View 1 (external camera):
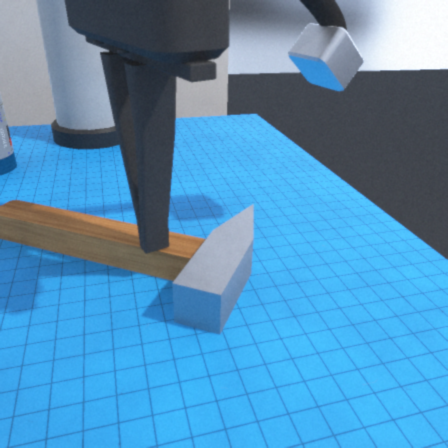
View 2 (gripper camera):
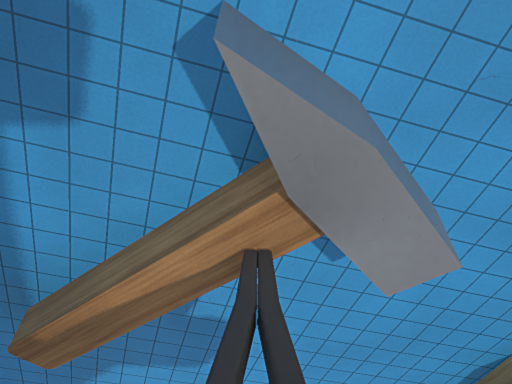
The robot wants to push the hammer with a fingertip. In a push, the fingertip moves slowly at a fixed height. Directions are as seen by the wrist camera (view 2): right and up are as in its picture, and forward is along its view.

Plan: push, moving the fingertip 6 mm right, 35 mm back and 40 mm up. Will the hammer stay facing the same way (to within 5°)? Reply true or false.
false

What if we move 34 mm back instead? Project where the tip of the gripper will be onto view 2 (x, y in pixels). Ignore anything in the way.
(258, 288)

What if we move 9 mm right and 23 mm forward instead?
(280, 254)
